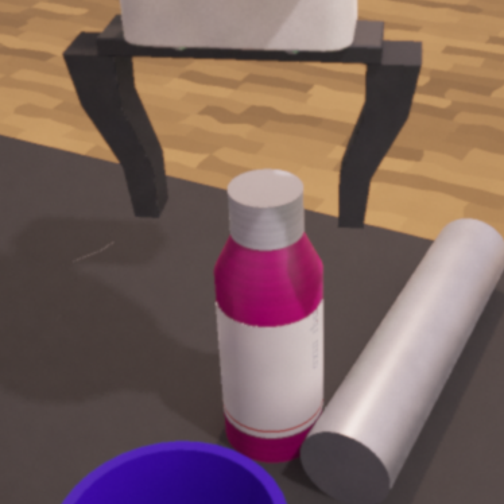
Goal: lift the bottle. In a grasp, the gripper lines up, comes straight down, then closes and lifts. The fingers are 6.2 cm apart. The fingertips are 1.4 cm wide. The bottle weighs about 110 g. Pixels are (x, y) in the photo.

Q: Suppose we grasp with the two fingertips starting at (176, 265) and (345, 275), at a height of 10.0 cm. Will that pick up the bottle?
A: No.
